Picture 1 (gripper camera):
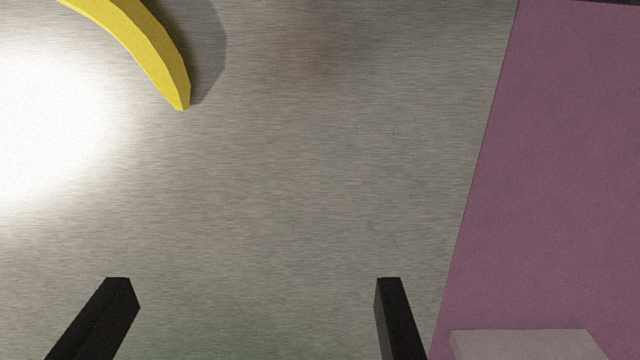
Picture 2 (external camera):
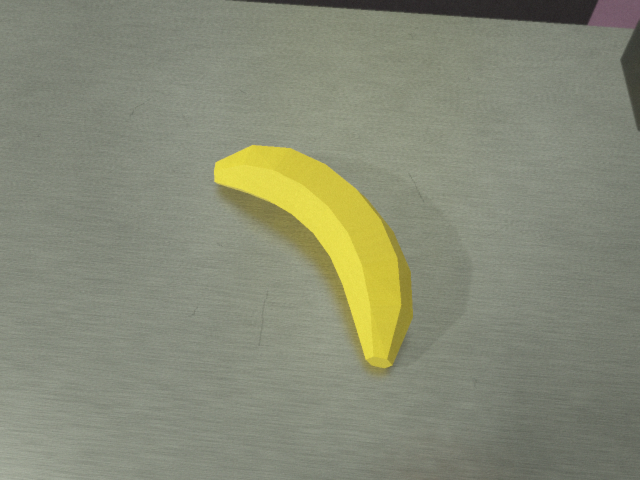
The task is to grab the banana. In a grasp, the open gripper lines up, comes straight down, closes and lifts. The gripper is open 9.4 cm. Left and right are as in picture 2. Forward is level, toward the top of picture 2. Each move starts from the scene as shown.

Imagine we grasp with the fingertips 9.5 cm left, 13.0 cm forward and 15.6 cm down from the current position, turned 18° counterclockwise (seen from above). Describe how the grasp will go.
A finger hits the banana on the way in.

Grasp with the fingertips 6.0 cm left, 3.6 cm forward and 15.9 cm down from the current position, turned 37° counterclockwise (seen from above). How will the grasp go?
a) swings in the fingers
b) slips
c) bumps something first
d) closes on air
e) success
b
